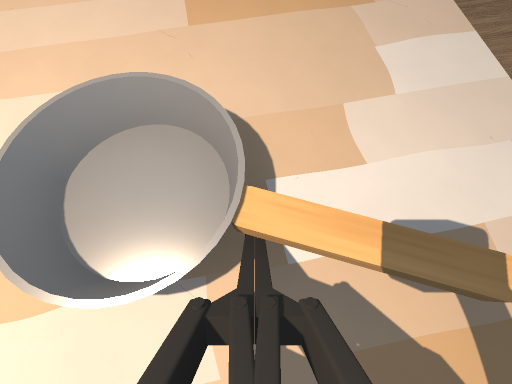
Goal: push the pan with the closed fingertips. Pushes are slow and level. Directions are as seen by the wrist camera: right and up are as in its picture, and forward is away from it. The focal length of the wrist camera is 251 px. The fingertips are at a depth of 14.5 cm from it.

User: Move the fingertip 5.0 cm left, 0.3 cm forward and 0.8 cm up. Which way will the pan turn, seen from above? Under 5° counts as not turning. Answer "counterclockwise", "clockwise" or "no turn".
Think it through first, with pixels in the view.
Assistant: The push goes from (254, 242) to (170, 227).
In the view, it goes mostly left.
The center of mass is at (157, 192).
The push's line passes below the center of mass.
Pushing left, below the center of mass, turns it clockwise.
Answer: clockwise

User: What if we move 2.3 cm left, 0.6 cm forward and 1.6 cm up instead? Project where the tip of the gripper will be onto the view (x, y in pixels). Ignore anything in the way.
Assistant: (216, 213)

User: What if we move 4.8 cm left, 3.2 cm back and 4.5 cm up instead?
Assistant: (148, 155)
